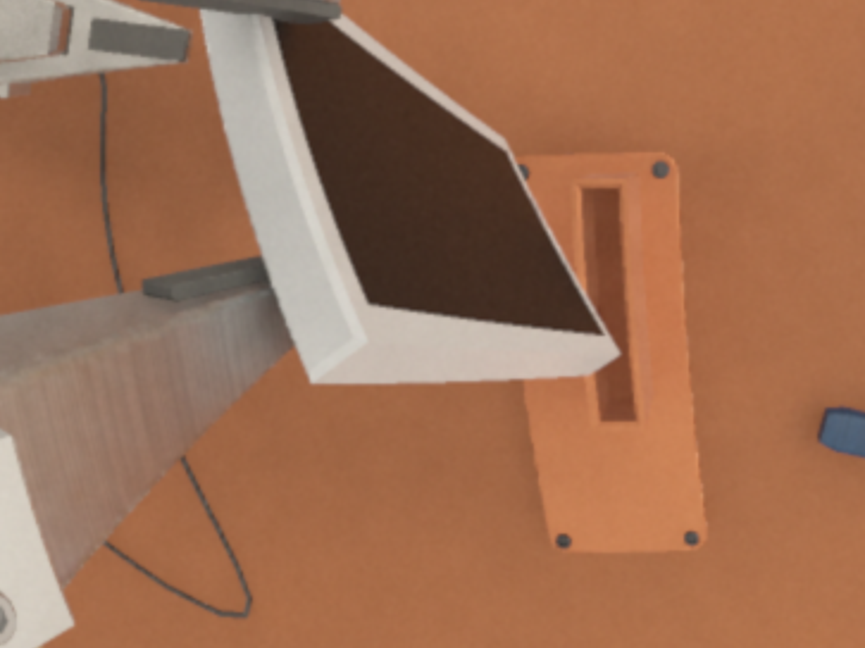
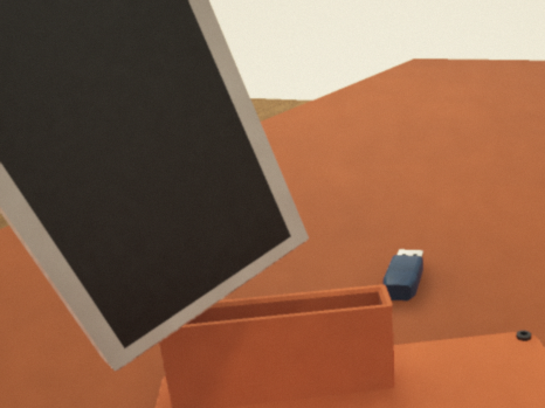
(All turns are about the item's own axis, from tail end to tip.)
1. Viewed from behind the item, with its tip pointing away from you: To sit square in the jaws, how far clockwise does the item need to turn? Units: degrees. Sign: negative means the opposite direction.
32
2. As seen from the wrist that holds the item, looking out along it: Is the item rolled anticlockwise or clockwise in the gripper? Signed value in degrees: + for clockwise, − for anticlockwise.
-32
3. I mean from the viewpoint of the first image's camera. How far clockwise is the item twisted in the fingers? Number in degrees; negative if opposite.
-32
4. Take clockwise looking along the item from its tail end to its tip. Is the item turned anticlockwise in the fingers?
yes
